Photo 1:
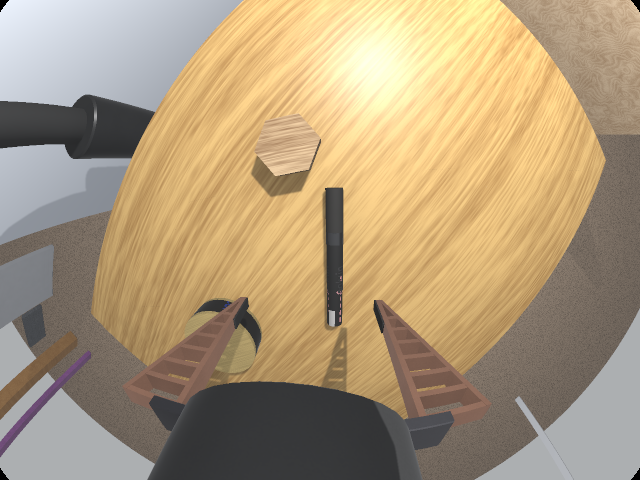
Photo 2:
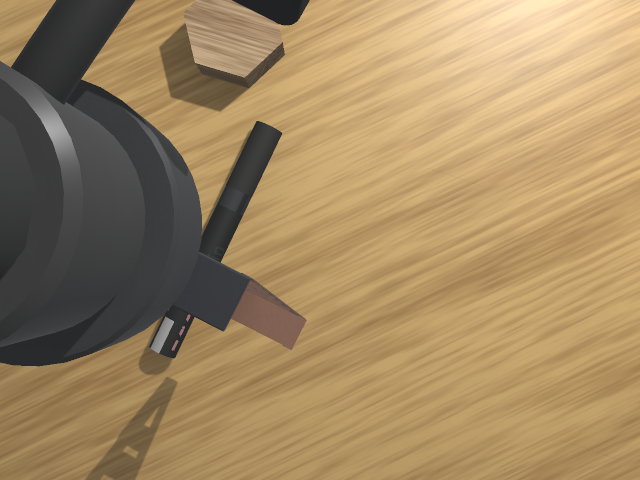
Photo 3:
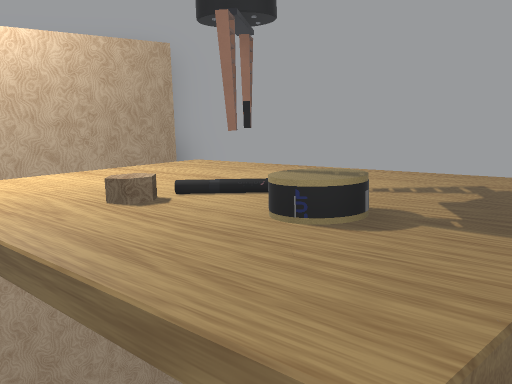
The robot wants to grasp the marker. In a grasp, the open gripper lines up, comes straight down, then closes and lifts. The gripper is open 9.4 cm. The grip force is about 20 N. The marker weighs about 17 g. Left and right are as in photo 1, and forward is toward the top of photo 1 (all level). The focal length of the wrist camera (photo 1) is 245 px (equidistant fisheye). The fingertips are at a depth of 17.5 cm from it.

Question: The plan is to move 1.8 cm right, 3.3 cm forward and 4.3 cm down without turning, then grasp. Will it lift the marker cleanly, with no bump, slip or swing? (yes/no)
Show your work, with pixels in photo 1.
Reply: Open fingertips: [278, 244] and [387, 245]
Their height above the table: 2.9 cm
Way in: clear.
Between the pads: nothing. They close 1.3 cm short of it.
Answer: no

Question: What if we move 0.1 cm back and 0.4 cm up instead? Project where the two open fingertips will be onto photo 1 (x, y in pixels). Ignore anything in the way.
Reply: [247, 305] and [374, 308]

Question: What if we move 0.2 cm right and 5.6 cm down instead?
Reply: [267, 273] and [365, 275]
